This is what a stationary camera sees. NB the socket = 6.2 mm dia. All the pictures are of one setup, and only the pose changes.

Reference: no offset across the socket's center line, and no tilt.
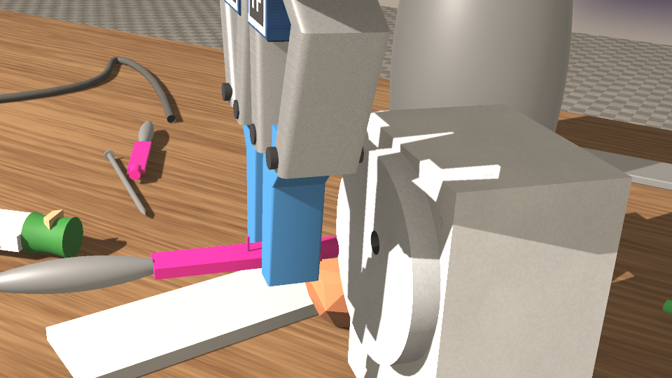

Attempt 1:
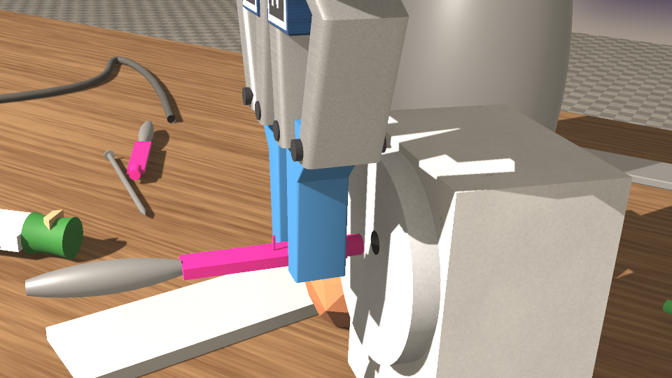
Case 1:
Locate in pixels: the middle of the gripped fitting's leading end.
(360, 243)
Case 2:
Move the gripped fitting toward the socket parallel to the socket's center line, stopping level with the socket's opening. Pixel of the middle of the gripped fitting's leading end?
(375, 242)
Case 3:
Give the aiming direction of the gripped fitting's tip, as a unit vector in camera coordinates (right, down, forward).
[0.95, -0.10, 0.29]

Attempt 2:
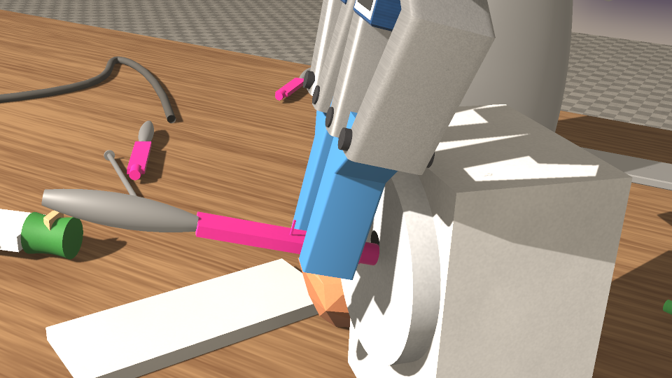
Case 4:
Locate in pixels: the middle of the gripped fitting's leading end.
(375, 254)
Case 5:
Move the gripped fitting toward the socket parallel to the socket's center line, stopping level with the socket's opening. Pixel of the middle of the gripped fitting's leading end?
(381, 254)
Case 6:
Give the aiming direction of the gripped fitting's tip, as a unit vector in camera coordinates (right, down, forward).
[0.95, 0.18, 0.26]

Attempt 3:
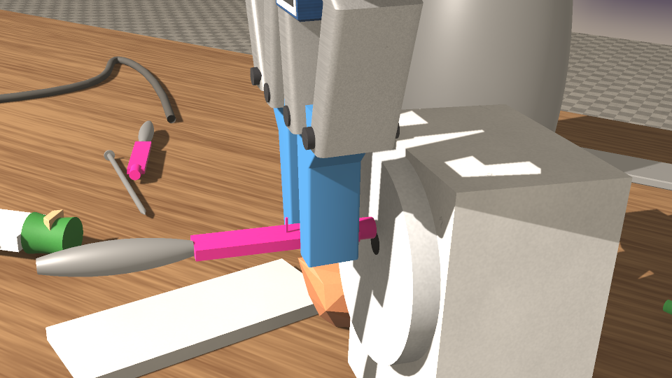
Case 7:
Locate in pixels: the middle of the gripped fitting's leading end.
(372, 227)
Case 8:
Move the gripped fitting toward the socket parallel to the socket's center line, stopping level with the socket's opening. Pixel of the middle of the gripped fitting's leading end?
(377, 226)
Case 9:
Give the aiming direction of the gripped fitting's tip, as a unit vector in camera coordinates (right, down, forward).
[0.95, -0.10, 0.29]

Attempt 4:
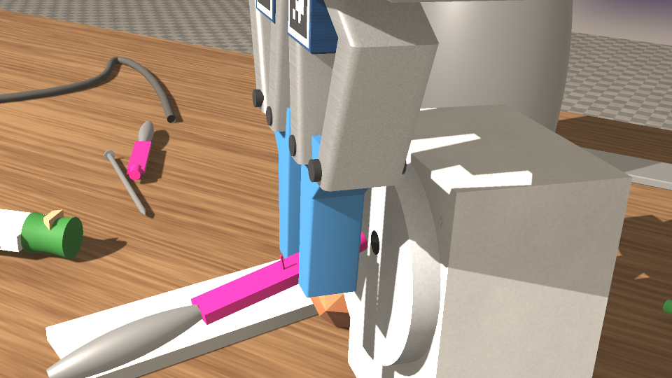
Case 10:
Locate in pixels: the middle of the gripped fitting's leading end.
(361, 239)
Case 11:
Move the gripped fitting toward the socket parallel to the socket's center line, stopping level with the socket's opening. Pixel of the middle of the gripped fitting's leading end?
(375, 238)
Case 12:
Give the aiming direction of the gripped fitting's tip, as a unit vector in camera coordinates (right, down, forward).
[0.85, -0.34, 0.41]

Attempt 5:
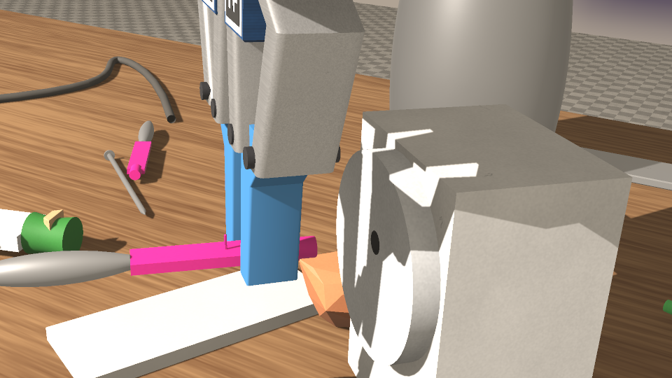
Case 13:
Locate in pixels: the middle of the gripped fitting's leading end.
(315, 246)
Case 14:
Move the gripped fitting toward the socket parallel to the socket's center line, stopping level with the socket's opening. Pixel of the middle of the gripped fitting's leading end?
(372, 240)
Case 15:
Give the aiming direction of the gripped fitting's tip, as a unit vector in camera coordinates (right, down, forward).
[0.97, -0.07, 0.23]

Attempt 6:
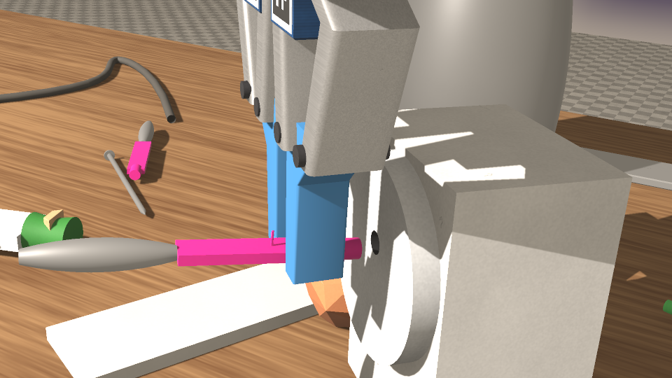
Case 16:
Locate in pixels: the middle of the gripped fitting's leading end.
(358, 248)
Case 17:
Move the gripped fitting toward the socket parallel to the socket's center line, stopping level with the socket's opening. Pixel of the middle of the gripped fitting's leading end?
(377, 246)
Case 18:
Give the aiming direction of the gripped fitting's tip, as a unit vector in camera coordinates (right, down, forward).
[0.96, 0.00, 0.28]

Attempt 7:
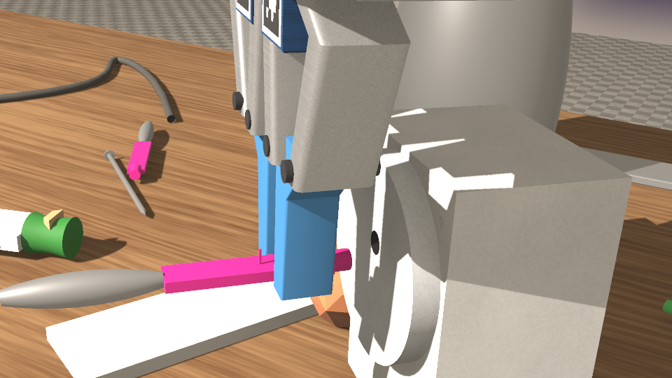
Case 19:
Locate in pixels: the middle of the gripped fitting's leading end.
(348, 259)
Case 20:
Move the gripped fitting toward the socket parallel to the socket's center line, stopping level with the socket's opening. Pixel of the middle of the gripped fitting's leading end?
(382, 255)
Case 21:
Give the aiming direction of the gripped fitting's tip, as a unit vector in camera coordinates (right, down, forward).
[0.95, -0.08, 0.30]
